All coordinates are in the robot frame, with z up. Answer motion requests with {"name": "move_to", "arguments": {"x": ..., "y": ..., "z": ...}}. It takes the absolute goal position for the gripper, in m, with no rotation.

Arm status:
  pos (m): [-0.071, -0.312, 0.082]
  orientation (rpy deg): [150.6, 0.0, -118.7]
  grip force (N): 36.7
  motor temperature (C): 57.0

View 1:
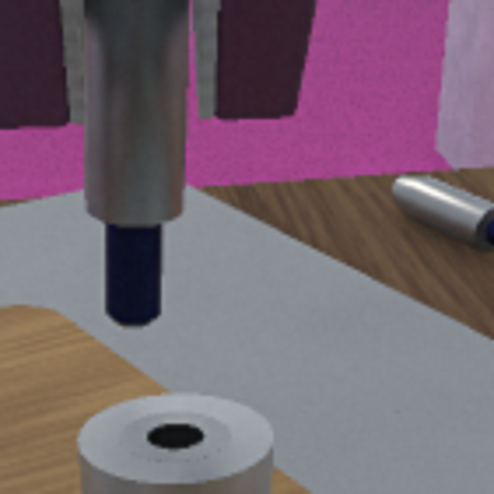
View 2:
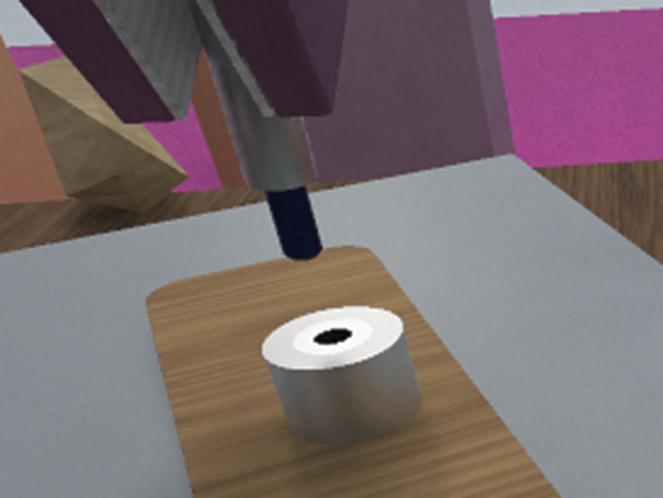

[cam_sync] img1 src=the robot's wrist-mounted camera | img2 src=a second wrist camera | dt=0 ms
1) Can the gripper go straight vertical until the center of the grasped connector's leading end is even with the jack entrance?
{"name": "move_to", "arguments": {"x": -0.071, "y": -0.312, "z": 0.073}}

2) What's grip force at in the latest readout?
36.7 N

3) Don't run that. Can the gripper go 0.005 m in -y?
{"name": "move_to", "arguments": {"x": -0.071, "y": -0.317, "z": 0.082}}
